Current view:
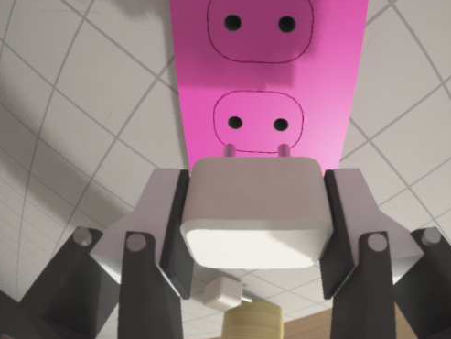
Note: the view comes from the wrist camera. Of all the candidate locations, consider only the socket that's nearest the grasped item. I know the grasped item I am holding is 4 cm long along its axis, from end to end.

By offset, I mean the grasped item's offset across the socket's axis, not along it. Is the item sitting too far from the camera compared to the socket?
No
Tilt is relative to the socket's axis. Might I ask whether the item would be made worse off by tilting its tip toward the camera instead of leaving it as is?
Yes
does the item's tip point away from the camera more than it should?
no
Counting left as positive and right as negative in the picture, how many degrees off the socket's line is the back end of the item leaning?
-4°
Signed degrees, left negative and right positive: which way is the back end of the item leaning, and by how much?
+4°
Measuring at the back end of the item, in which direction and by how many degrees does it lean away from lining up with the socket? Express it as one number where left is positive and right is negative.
-4°
